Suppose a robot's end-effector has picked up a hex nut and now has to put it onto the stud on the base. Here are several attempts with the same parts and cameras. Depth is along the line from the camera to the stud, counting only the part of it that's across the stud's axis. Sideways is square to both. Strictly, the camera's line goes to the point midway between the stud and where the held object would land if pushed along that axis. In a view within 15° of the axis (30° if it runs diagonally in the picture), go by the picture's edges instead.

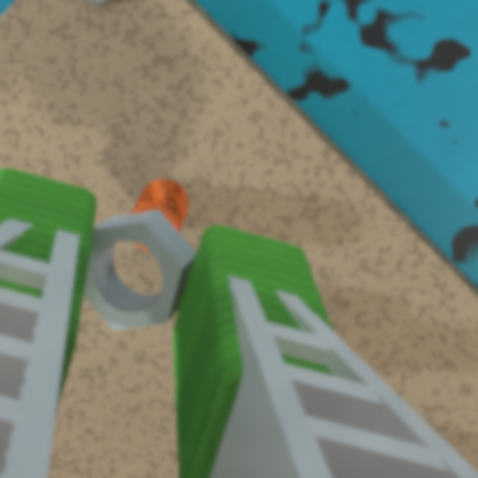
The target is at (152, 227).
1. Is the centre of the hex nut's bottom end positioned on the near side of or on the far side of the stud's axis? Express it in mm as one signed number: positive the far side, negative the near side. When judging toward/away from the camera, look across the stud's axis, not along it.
-1.5

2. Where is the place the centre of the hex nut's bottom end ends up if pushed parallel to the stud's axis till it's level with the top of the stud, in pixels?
(163, 218)

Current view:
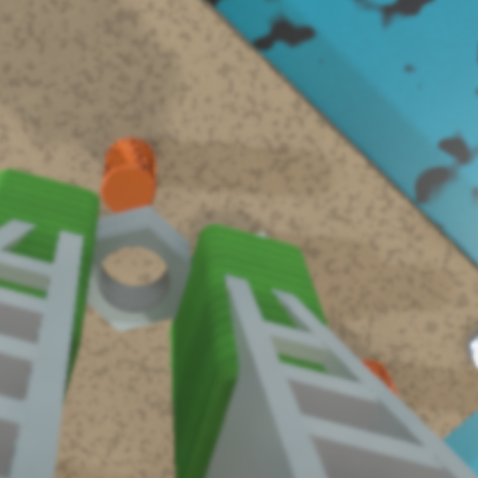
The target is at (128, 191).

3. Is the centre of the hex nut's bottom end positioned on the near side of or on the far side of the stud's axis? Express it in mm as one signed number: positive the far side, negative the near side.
3.0

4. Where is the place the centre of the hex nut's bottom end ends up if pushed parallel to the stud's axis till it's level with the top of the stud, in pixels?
(137, 219)

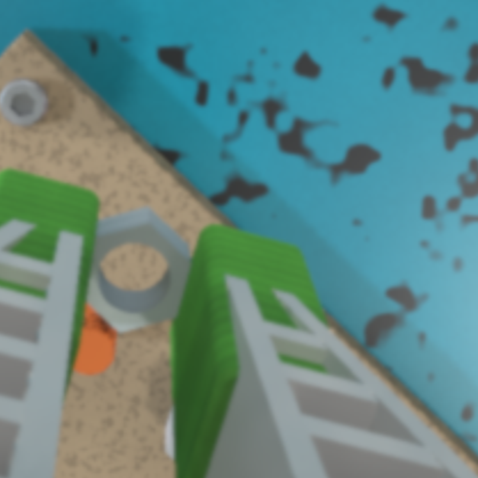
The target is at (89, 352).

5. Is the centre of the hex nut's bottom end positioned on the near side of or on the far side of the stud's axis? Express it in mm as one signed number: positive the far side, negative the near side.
-16.9

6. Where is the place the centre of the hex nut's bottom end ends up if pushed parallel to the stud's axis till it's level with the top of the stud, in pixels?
(135, 214)

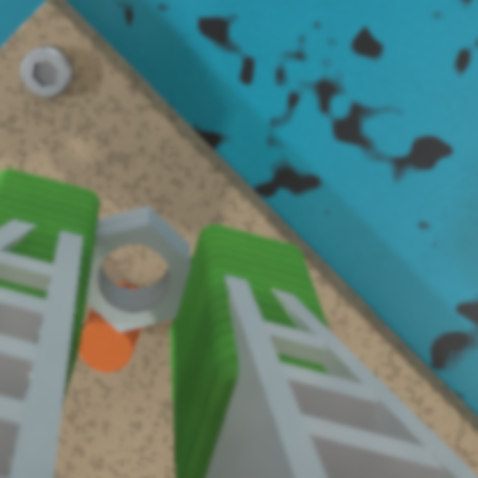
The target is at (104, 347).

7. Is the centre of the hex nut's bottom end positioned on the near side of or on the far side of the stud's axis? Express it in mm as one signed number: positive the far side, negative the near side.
-11.5

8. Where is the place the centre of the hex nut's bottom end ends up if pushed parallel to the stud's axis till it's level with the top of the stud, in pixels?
(137, 249)

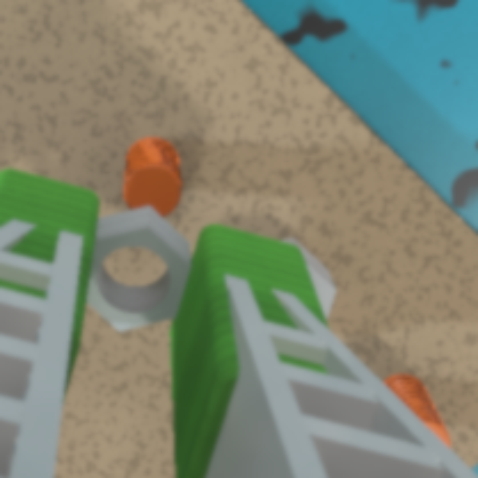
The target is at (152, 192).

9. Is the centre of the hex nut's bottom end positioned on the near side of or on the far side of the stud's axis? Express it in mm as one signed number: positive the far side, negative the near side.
5.6

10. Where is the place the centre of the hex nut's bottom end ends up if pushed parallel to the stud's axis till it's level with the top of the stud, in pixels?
(135, 245)
